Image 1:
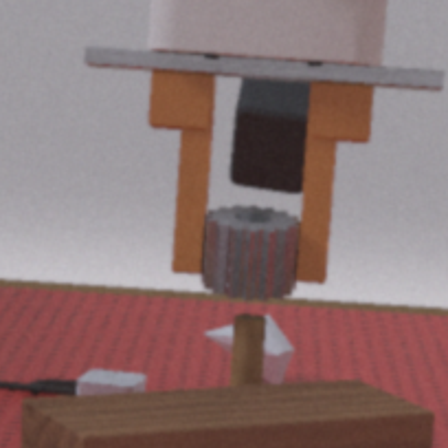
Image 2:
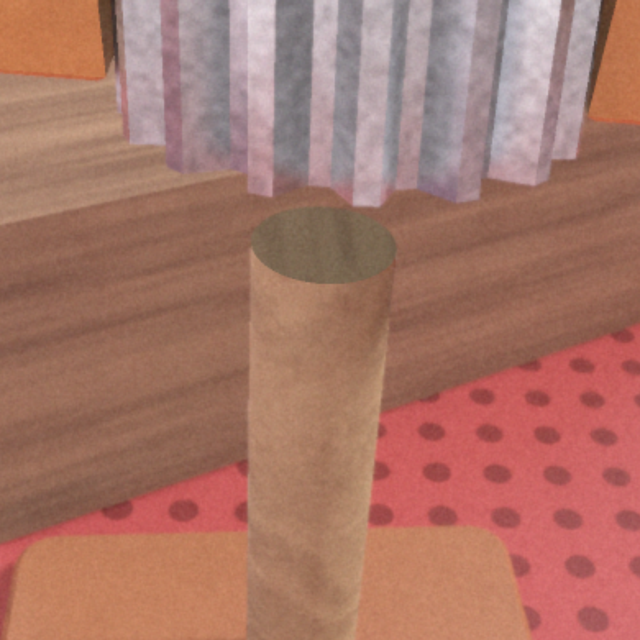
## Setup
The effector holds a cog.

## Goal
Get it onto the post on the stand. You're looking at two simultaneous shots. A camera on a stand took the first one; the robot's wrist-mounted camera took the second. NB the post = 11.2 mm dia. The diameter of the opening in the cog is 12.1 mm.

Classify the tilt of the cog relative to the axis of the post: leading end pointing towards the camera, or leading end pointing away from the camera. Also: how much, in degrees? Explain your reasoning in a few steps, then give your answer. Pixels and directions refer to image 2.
If it were straight, the cog would be seen about 65° from end-on
It's seen about 72° from end-on
Its back end leans 72 - 65 = 7° away from the camera, so its leading end points towards the camera
Answer: Towards, 7°
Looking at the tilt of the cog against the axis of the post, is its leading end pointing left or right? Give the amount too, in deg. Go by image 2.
Right, 1°
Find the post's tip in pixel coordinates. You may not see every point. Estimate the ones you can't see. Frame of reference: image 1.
(250, 317)
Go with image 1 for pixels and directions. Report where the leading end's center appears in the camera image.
(248, 286)
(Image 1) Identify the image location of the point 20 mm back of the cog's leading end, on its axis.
(252, 229)
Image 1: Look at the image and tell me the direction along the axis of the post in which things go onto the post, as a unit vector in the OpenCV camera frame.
[-0.06, 0.97, 0.24]
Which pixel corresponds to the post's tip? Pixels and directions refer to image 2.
(324, 243)
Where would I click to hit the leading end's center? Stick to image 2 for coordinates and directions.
(351, 118)
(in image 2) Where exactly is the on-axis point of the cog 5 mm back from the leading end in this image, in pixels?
(354, 46)
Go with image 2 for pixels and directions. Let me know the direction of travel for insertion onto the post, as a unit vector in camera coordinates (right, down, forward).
[-0.08, 0.77, 0.63]
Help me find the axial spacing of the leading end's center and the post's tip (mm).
10.4 mm
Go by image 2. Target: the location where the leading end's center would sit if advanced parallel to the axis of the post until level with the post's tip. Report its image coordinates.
(342, 244)
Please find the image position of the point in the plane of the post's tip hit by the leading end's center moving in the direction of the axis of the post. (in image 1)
(246, 316)
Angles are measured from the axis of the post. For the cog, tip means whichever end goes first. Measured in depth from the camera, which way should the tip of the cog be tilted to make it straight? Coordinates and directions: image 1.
Toward the camera
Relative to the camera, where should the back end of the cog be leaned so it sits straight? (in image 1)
Away from the camera
